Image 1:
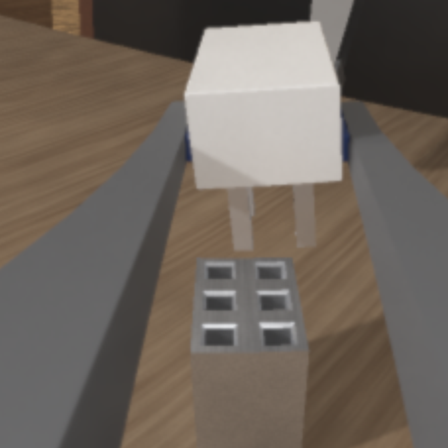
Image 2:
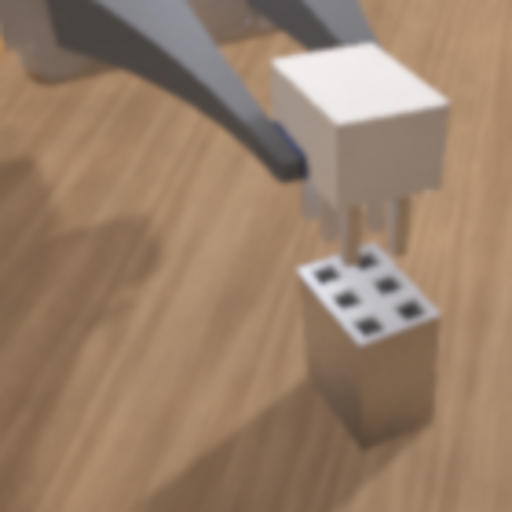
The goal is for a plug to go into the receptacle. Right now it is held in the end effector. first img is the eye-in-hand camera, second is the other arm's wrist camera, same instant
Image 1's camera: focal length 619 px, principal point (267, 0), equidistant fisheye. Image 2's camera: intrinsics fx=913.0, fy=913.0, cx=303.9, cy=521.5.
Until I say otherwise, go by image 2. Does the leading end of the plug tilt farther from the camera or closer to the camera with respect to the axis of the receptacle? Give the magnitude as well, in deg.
Closer, 6°

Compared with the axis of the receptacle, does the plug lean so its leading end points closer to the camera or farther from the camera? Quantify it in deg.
Closer, 6°

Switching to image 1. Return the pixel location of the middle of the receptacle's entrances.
(246, 300)

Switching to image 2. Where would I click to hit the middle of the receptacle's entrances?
(367, 291)

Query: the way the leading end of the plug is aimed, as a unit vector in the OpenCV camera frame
[0.01, 0.70, 0.72]

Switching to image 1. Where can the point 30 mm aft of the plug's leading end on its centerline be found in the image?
(264, 78)

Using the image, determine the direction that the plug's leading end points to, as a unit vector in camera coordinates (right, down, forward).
[0.07, 0.97, 0.24]

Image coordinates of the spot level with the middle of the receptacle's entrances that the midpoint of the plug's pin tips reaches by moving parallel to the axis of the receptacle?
(272, 291)

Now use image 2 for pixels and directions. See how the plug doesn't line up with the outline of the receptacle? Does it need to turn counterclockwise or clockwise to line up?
counterclockwise

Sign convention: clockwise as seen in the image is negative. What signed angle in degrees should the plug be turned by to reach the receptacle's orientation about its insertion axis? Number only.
3

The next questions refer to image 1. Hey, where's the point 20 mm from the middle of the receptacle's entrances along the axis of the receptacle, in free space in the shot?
(247, 224)

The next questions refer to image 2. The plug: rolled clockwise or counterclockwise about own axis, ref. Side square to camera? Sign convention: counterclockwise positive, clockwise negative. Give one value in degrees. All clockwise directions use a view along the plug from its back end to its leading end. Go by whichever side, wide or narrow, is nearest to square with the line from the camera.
25

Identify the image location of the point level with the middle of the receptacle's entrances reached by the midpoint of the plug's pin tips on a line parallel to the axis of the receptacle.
(354, 305)

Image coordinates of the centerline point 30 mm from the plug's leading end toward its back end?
(355, 106)

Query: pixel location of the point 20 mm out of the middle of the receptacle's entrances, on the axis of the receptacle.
(366, 224)

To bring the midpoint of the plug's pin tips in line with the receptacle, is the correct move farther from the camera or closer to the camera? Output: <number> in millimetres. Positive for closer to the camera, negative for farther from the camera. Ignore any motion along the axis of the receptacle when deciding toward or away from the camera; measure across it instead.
-6

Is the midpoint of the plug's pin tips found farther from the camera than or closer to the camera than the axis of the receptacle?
Closer

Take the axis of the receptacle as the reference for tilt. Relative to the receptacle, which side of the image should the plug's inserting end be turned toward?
Right

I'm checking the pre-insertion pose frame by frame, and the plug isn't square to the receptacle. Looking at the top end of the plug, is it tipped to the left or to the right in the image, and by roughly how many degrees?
To the right, about 3°

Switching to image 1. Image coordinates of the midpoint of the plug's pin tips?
(274, 210)

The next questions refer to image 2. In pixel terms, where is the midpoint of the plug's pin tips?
(352, 234)

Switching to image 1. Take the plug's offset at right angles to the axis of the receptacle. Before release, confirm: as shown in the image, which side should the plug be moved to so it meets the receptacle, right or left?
Left

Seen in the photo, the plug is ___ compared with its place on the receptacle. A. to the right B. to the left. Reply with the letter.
A
